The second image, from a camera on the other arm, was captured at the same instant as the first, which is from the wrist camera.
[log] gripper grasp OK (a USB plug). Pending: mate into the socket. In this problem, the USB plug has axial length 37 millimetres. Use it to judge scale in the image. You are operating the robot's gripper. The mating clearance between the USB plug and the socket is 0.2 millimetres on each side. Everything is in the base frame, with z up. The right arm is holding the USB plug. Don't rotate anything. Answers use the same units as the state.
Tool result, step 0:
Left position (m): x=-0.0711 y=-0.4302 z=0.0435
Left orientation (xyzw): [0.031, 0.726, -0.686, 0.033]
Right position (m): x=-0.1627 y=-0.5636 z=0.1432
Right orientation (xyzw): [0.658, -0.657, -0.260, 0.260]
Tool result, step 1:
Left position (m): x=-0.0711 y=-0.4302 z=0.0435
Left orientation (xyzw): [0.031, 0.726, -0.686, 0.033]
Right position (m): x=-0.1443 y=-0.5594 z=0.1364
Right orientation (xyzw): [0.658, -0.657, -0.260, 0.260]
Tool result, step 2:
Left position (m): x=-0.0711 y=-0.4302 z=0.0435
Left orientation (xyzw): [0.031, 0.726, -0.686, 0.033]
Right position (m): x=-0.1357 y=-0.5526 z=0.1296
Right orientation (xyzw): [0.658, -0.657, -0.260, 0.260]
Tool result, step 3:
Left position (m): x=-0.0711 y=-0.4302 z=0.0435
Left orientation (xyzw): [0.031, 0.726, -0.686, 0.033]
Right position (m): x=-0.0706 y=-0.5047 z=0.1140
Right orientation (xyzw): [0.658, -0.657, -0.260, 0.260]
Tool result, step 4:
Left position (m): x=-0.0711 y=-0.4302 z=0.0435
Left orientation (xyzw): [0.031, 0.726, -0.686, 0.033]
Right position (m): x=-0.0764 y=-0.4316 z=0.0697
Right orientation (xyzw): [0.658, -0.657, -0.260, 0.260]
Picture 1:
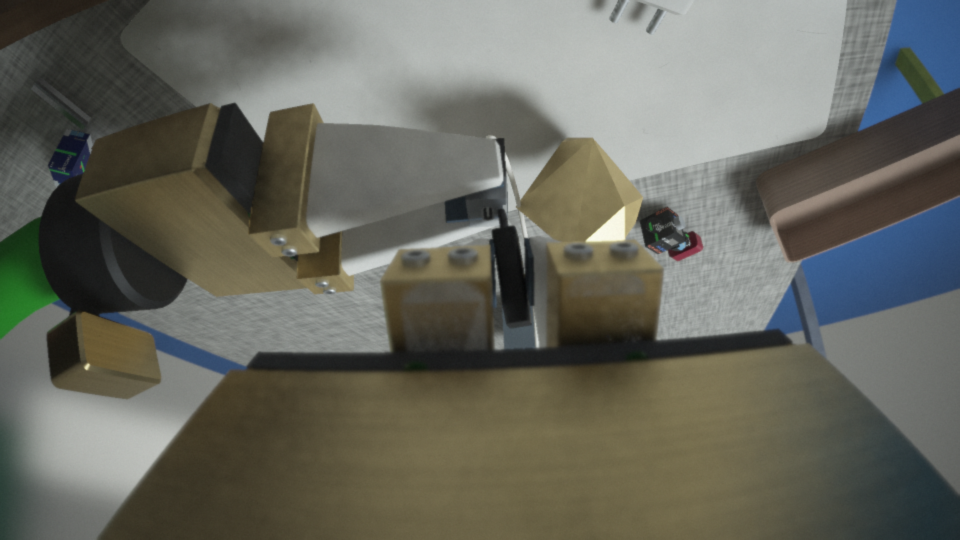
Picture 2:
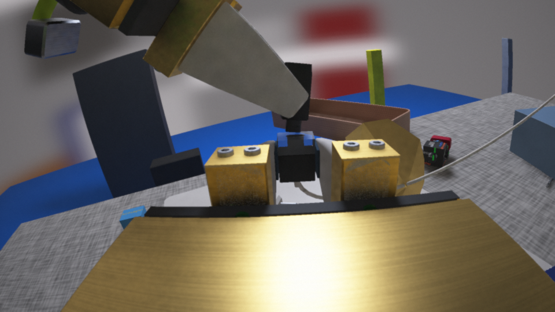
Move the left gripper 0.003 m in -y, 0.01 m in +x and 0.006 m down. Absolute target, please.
x=-0.0611 y=-0.4332 z=0.0375
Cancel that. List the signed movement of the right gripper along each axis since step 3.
x=-0.0058 y=0.0731 z=-0.0443
